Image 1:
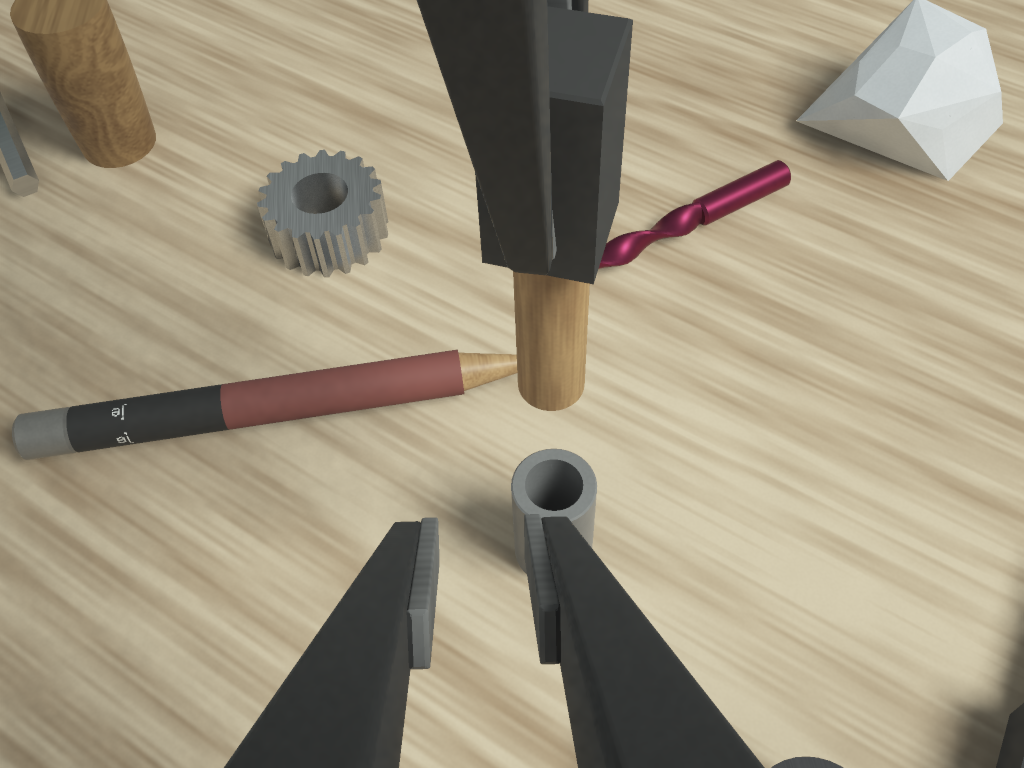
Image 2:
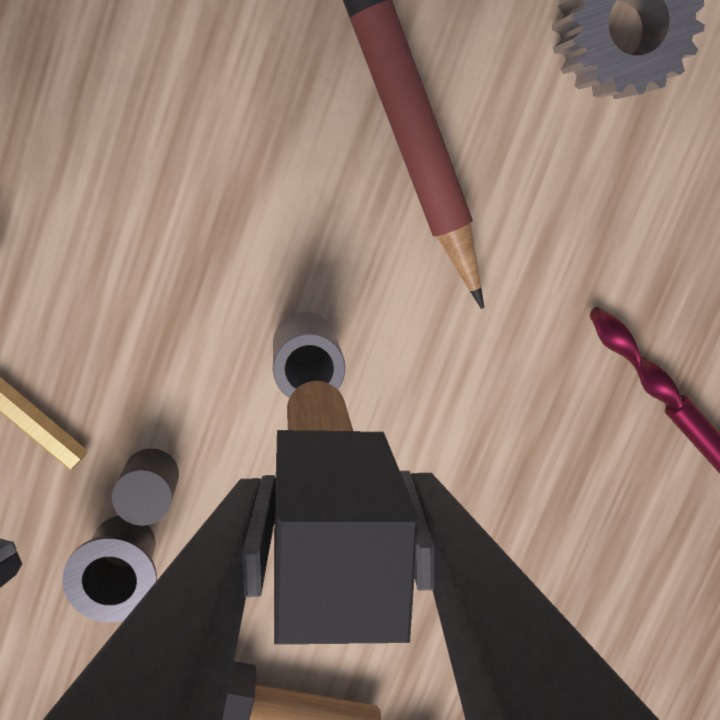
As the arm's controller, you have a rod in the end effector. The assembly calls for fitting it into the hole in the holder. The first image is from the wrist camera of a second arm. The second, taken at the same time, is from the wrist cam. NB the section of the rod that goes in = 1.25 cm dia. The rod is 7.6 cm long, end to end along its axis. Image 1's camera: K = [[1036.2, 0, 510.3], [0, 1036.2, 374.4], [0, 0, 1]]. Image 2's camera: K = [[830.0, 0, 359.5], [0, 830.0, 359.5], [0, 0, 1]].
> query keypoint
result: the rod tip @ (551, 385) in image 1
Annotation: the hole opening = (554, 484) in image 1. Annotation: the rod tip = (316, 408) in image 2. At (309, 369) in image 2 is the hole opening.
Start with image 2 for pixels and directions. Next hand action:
Shift the rod 0.7 mm toward the bottom of the picture. Then push it straight in.
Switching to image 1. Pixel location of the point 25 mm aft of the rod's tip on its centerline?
(551, 301)
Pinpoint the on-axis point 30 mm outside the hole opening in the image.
(554, 410)
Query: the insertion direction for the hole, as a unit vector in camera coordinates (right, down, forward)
[0.03, 0.57, 0.82]
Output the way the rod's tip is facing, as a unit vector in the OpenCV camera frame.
[0.03, 0.57, 0.82]
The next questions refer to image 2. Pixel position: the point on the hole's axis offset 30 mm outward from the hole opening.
(314, 400)
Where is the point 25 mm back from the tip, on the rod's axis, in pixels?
(322, 447)
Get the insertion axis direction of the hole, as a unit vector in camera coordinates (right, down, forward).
[-0.10, -0.23, 0.97]
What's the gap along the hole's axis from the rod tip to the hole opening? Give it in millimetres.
38.4 mm
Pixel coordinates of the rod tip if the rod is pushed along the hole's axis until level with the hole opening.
(309, 366)
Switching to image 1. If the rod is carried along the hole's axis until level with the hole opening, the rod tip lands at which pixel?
(550, 484)
